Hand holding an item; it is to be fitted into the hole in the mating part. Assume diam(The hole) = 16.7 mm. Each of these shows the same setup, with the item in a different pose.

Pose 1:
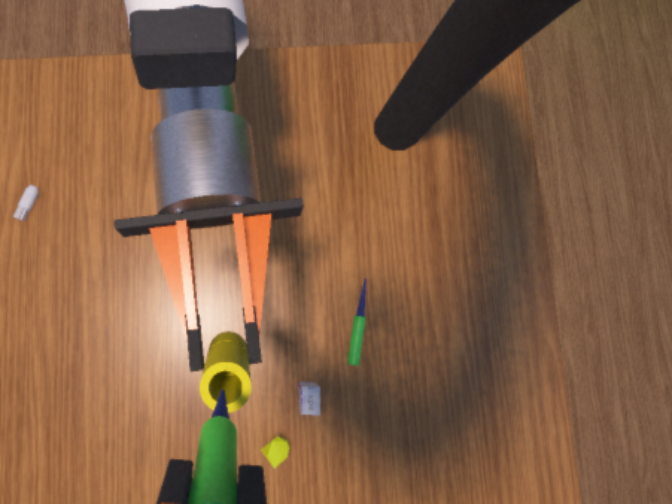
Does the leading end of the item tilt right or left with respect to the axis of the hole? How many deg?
0 degrees
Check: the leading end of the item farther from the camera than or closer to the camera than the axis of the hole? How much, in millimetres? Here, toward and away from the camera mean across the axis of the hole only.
1.3 mm closer
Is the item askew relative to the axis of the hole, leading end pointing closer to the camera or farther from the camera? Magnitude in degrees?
0 degrees
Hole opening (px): (225, 387)
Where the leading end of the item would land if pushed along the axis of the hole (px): (223, 384)
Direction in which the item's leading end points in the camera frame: [-0.03, -0.03, 1.00]

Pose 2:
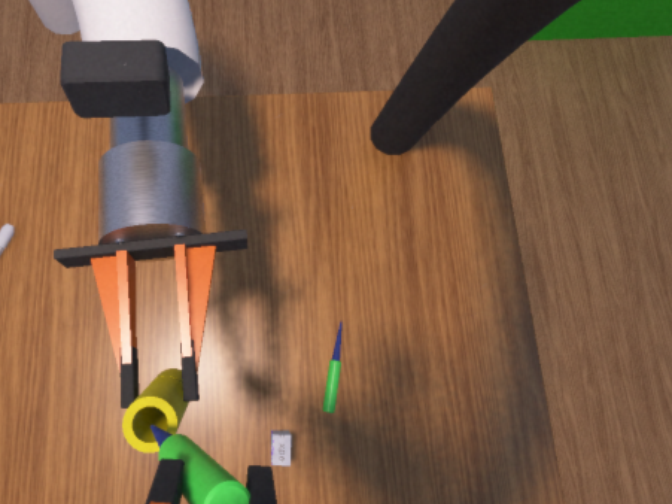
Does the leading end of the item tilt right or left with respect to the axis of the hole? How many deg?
21 degrees left
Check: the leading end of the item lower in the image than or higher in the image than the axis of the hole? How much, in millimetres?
0.1 mm lower
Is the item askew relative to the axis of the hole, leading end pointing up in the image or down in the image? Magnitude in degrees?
4 degrees down
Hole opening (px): (149, 424)
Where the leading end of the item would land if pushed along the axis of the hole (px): (154, 424)
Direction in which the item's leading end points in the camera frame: [-0.38, 0.14, 0.91]

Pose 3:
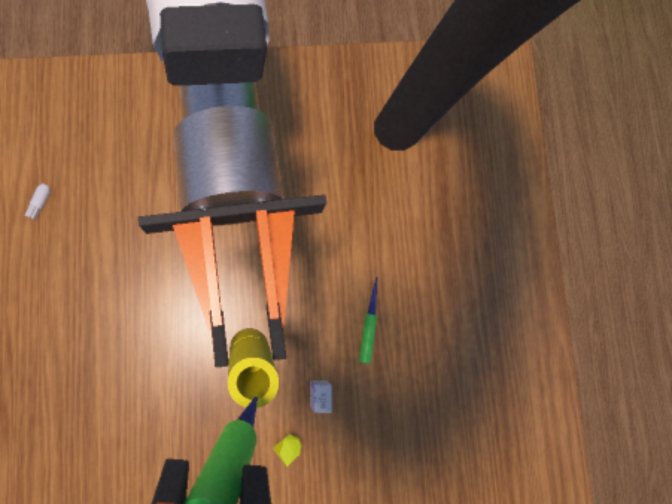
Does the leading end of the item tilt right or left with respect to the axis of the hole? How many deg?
10 degrees right
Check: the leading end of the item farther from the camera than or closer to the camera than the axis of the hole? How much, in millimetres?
3.7 mm farther
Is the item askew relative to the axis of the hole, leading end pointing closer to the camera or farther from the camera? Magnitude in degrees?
3 degrees farther
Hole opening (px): (253, 383)
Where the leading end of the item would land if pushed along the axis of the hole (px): (254, 390)
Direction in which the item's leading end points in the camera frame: [0.15, 0.00, 0.99]

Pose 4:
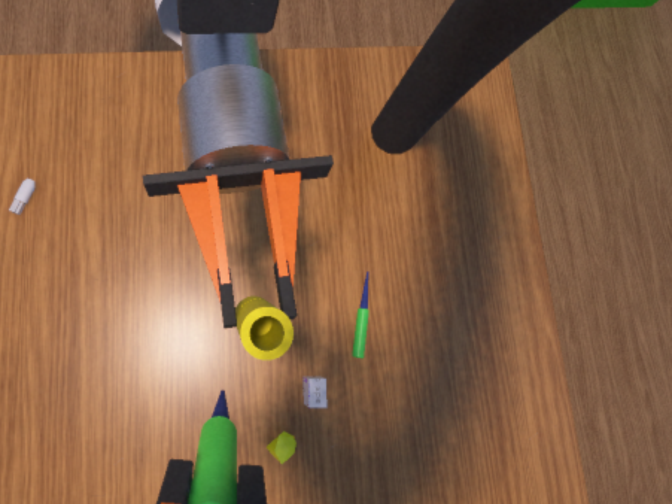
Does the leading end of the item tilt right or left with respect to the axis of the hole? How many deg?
3 degrees right
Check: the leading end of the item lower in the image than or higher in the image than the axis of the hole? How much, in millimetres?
26.9 mm lower
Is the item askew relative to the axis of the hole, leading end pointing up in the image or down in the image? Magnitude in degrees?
3 degrees up
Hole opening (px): (267, 333)
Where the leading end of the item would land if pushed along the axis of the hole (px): (222, 391)
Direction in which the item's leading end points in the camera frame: [-0.03, -0.03, 1.00]

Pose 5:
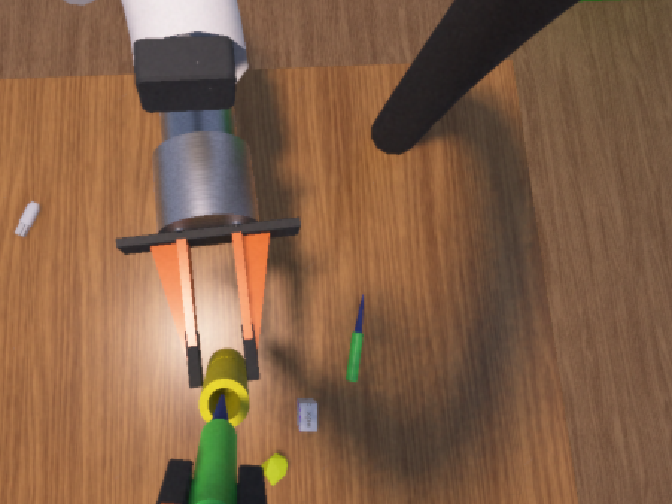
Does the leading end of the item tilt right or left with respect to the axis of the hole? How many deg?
0 degrees
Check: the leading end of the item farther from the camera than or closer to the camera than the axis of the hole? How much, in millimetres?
7.9 mm closer
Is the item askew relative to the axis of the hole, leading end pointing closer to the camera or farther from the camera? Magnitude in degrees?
0 degrees
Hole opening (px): (224, 404)
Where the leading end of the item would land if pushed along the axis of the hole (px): (223, 388)
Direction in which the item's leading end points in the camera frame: [-0.03, 0.00, 1.00]

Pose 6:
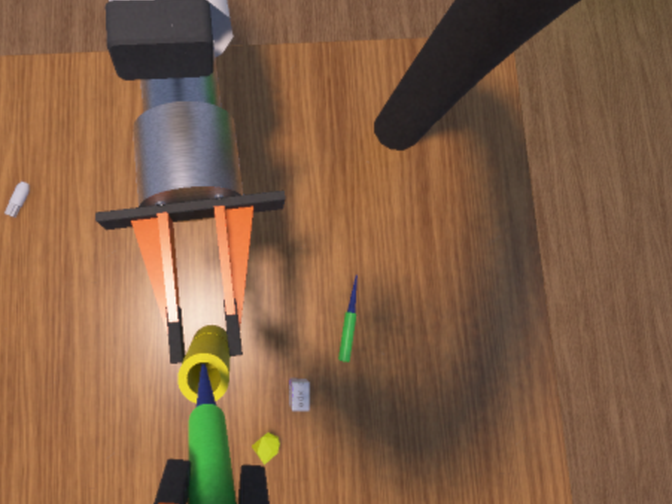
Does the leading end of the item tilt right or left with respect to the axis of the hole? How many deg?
7 degrees left
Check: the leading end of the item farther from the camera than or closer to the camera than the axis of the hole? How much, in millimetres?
9.4 mm closer
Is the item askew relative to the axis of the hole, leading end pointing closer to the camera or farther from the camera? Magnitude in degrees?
7 degrees closer
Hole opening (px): (203, 378)
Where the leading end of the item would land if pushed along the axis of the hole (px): (205, 359)
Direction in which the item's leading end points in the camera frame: [-0.12, -0.18, 0.98]

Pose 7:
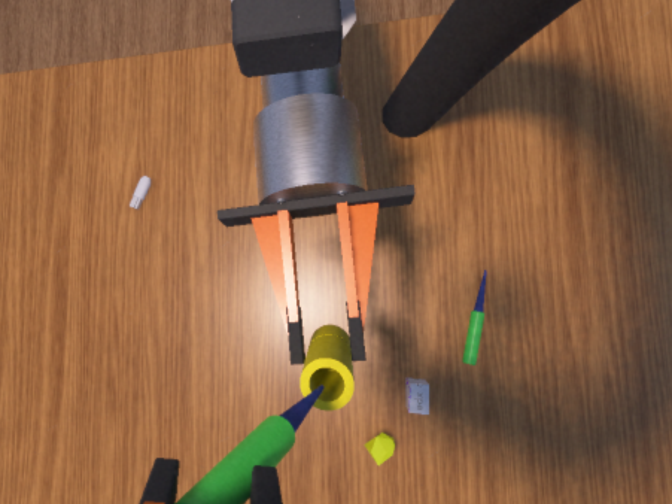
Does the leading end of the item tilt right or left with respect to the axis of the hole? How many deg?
17 degrees right
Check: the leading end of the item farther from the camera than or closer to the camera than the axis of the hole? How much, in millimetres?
2.8 mm closer
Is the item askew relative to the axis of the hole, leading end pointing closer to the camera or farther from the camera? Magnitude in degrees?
4 degrees closer
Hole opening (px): (326, 384)
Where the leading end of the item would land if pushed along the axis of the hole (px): (323, 378)
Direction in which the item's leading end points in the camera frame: [0.48, -0.10, 0.87]

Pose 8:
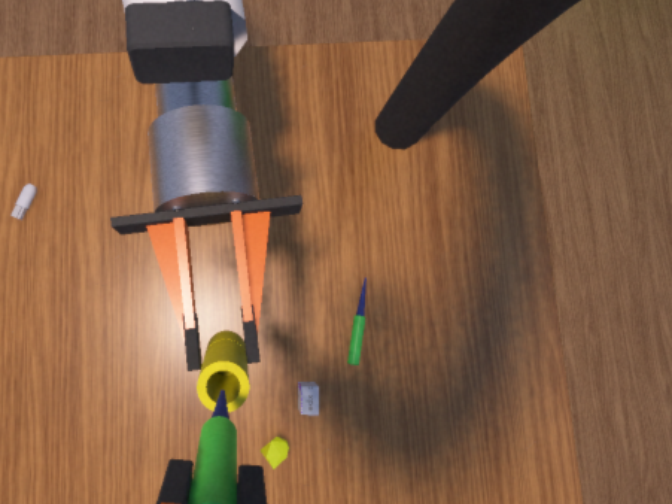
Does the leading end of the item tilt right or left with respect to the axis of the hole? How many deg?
0 degrees
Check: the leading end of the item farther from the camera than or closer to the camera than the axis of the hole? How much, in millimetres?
0.0 mm
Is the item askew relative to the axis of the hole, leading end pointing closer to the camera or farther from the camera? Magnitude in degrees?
0 degrees
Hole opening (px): (223, 387)
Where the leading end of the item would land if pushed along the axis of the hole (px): (223, 387)
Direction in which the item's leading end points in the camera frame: [-0.03, -0.03, 1.00]
